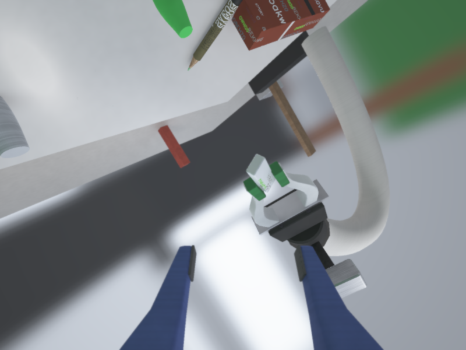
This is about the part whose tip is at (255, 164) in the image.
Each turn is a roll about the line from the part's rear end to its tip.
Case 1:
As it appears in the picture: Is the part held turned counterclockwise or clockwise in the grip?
Counterclockwise

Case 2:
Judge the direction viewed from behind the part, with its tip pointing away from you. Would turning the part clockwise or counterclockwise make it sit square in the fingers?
Counterclockwise

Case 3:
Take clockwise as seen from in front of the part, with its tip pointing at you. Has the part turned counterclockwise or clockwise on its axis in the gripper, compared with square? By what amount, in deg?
Counterclockwise, 30.8 degrees
